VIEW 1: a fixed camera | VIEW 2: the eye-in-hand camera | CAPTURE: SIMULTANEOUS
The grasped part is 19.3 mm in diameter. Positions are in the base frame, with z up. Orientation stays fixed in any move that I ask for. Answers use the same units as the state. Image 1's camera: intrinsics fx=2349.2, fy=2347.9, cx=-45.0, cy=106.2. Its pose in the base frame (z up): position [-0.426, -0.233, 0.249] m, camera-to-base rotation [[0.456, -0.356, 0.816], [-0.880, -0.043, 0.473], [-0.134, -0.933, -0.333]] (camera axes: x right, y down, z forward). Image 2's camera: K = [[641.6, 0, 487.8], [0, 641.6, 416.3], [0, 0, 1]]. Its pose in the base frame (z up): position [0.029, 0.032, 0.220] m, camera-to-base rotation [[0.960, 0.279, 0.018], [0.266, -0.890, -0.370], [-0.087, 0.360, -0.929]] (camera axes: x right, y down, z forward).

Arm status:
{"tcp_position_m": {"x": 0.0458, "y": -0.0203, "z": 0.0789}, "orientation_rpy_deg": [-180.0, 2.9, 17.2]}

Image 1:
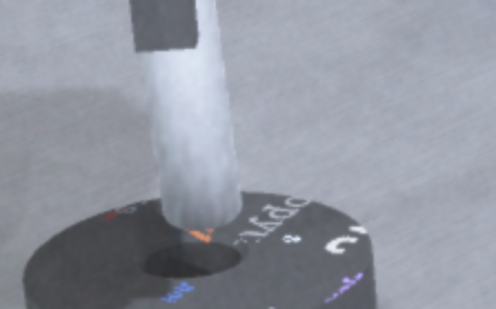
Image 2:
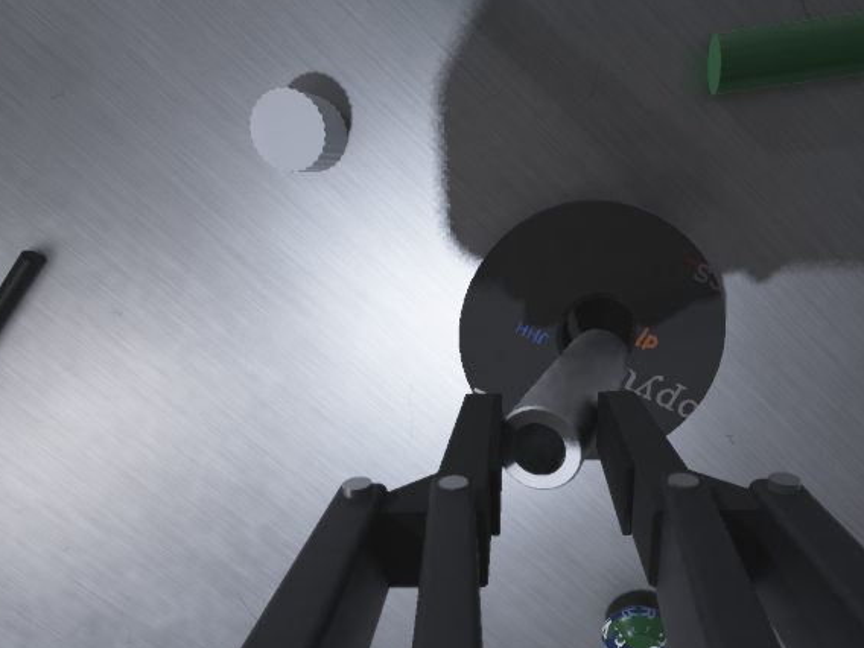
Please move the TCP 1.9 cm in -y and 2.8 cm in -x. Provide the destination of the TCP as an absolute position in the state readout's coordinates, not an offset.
{"x": 0.0178, "y": -0.0393, "z": 0.0789}
